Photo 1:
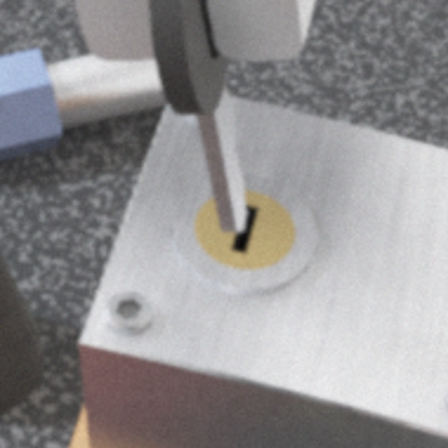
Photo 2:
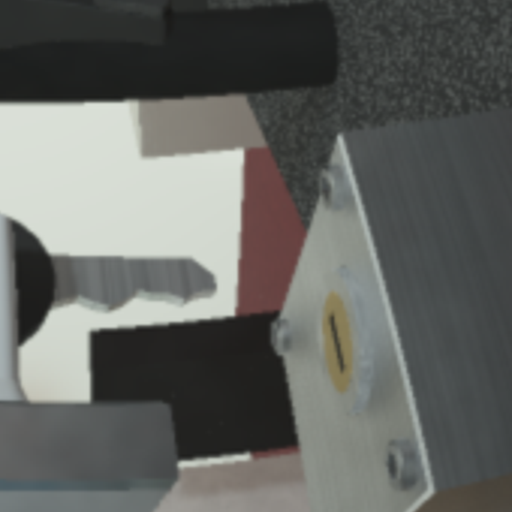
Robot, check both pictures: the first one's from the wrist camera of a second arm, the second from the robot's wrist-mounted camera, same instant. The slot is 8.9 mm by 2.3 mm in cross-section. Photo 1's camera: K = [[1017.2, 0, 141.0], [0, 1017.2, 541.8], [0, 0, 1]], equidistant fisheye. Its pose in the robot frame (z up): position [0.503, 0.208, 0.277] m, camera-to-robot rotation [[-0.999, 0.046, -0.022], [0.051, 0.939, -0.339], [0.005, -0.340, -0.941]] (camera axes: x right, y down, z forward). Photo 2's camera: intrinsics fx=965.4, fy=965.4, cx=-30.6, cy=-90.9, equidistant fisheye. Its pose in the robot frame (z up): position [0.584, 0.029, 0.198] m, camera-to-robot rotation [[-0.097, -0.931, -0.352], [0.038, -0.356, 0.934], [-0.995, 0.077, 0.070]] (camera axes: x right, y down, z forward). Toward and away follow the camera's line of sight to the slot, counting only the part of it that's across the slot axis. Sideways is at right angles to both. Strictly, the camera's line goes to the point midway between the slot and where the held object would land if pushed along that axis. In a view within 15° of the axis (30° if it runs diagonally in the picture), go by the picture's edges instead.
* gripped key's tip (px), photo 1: (237, 221)
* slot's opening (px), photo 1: (245, 228)
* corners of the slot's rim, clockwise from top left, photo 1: (244, 204), (259, 208), (246, 254), (230, 250)
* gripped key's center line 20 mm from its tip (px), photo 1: (214, 105)
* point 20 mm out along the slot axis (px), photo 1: (259, 135)
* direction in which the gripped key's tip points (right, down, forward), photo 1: [0.19, 0.38, 0.90]
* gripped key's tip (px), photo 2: (213, 285)
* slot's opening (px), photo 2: (337, 342)
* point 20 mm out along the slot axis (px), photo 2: (195, 360)
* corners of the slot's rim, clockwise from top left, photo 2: (332, 310), (345, 367), (341, 373), (329, 318)
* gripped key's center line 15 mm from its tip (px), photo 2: (111, 285)
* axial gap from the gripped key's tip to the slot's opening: 15.9 mm
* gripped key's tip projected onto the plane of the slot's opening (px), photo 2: (321, 272)
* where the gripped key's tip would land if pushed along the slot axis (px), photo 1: (227, 291)

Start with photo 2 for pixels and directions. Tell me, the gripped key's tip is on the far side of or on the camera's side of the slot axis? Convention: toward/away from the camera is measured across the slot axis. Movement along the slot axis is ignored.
far side

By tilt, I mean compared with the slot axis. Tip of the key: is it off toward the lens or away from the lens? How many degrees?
Away from the lens, 11°

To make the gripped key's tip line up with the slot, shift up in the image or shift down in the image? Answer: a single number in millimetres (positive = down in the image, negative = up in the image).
+10.3

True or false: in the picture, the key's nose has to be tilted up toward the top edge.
True

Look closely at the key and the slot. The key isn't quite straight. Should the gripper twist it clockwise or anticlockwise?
clockwise

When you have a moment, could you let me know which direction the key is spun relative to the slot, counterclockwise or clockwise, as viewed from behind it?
Counterclockwise
